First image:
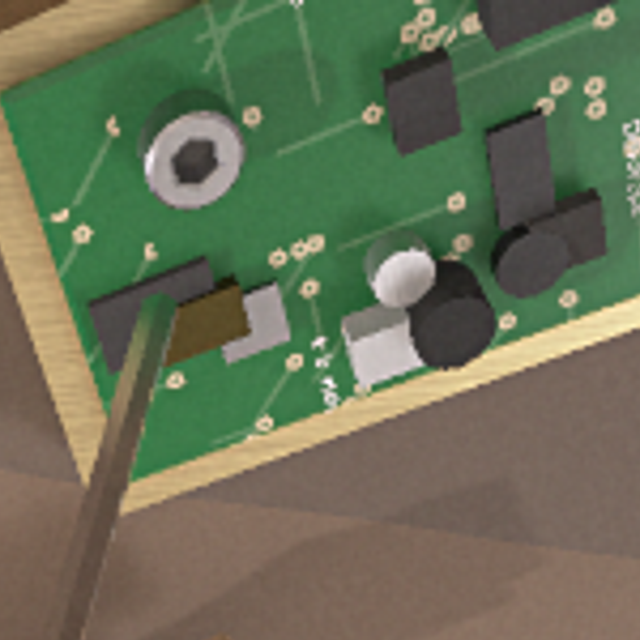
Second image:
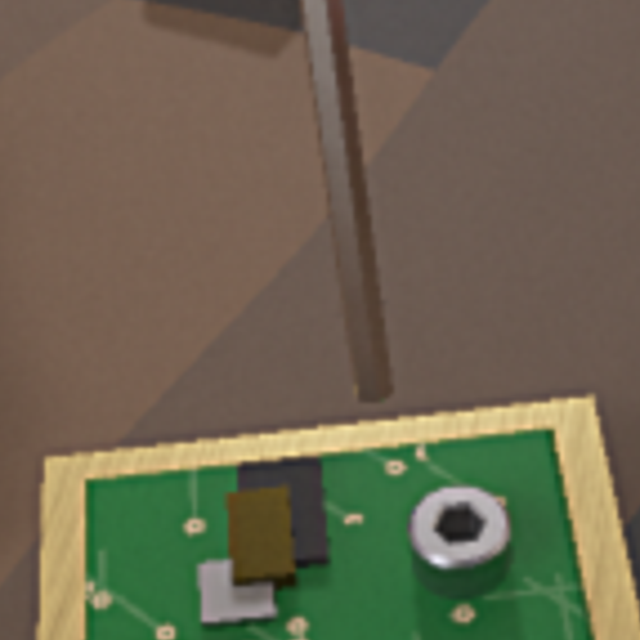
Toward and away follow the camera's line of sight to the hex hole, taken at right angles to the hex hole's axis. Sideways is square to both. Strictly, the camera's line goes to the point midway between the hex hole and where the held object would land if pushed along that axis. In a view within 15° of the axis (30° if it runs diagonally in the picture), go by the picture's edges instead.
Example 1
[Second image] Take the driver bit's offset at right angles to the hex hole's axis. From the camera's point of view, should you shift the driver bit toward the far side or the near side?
The near side
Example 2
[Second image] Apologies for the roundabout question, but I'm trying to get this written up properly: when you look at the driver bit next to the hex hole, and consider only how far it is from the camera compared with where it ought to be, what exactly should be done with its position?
Move it closer to the camera
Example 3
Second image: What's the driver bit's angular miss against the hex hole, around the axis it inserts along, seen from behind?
18.7 degrees clockwise
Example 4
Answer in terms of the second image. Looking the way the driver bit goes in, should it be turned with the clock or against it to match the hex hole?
Against it
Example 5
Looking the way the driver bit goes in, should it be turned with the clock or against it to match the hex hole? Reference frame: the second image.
Against it
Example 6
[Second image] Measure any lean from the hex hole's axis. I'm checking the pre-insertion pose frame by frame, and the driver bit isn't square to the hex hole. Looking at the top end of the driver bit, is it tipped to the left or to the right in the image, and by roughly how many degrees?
To the left, about 1.8°
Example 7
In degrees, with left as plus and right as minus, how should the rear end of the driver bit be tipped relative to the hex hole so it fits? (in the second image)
-1.8°
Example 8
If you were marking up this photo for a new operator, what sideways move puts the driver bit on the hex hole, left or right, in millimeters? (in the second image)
Right, 5.5 mm
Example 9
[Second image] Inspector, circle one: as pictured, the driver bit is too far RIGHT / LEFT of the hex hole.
Left
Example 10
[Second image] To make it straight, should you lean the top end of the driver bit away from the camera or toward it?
toward
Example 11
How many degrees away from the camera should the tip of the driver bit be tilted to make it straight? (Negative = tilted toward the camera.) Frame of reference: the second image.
19.3°
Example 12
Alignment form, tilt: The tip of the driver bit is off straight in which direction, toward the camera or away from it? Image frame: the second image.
The tip is off straight by 19.3° toward the camera.
